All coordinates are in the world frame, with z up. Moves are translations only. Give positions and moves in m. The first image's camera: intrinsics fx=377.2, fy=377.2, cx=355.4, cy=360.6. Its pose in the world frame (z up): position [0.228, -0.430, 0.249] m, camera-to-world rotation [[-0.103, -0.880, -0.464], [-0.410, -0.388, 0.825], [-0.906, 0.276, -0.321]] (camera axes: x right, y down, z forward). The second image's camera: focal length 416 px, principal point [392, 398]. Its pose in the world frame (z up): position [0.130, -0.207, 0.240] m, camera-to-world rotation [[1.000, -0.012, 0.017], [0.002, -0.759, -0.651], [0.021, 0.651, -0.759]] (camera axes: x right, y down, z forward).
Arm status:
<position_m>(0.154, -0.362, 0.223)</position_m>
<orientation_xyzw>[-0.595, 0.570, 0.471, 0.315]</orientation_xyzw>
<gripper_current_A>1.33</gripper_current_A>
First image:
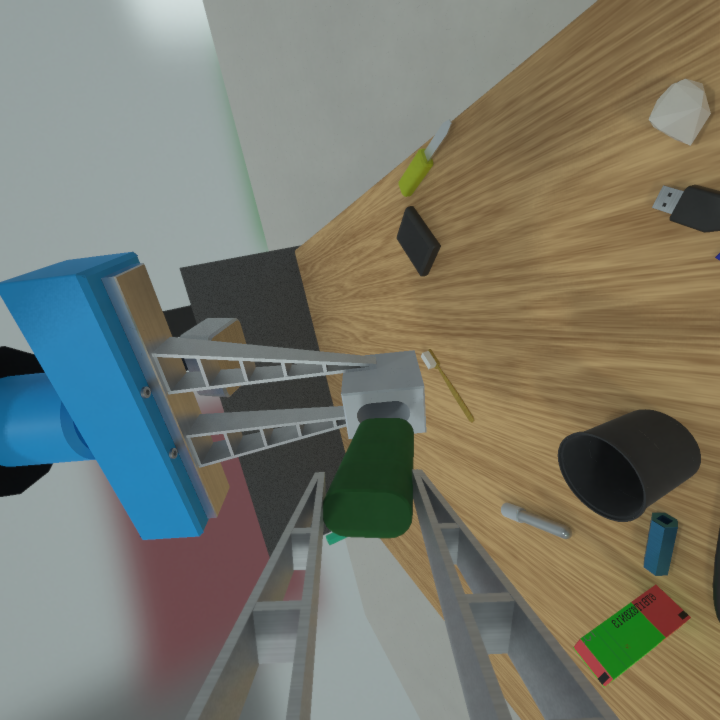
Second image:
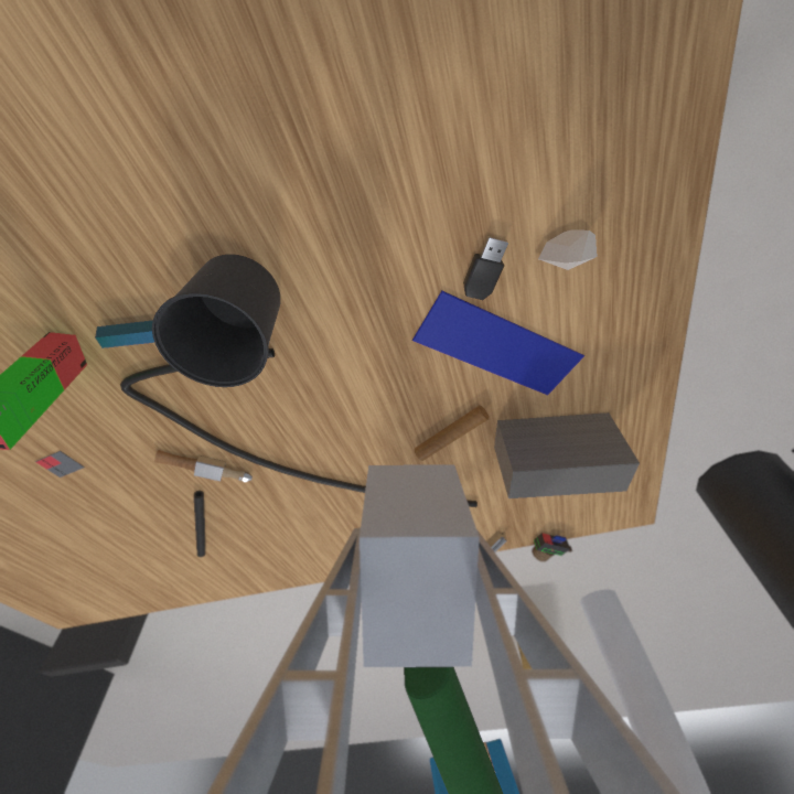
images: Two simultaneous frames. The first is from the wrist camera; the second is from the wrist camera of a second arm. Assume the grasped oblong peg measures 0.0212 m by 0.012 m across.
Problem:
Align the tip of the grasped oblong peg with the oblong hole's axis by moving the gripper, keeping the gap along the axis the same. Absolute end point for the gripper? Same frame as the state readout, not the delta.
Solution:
(0.151, -0.362, 0.223)
